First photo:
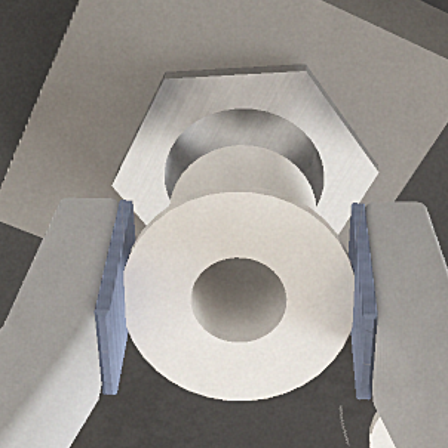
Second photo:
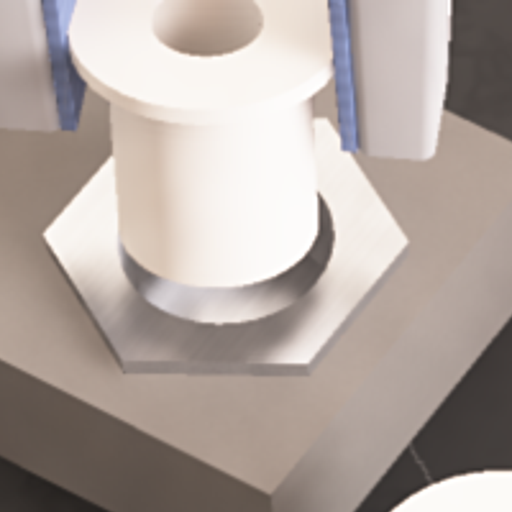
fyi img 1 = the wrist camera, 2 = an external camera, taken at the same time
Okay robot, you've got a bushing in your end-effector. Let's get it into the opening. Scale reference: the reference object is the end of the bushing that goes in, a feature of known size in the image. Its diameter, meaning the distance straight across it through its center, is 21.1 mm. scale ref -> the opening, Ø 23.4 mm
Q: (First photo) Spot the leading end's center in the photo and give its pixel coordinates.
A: (242, 214)

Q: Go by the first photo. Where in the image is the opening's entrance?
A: (244, 179)

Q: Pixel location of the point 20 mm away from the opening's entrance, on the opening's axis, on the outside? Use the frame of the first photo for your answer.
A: (239, 259)

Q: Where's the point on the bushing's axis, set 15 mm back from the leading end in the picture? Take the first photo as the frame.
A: (240, 259)

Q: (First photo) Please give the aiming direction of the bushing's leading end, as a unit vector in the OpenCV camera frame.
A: [0.02, -0.40, 0.92]

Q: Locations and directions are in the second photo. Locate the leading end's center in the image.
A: (218, 222)

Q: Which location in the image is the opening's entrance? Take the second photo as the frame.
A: (225, 238)

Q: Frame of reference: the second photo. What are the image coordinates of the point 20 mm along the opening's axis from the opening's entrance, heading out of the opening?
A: (210, 114)

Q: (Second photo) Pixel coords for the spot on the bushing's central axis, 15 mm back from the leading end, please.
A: (212, 110)

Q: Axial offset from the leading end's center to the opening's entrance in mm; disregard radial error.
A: 5.5 mm

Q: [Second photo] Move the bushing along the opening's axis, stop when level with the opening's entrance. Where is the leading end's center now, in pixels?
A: (222, 256)

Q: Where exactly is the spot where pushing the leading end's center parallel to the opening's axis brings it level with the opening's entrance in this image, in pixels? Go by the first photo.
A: (244, 193)

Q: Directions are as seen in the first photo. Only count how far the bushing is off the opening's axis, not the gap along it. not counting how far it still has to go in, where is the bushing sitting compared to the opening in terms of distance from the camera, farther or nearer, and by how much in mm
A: farther, 2.5 mm

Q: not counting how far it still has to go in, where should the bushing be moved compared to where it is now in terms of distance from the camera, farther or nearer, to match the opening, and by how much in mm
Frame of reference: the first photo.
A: nearer, 2.5 mm

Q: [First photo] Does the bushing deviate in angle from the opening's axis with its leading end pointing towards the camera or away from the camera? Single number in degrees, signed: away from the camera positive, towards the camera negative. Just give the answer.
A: +11

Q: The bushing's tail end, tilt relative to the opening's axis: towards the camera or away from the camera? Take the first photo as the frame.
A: Towards

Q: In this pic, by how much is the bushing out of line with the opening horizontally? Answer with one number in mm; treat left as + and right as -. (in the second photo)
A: +0.6 mm

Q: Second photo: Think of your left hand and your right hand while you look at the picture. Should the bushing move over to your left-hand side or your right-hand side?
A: It should move over to the right-hand side.
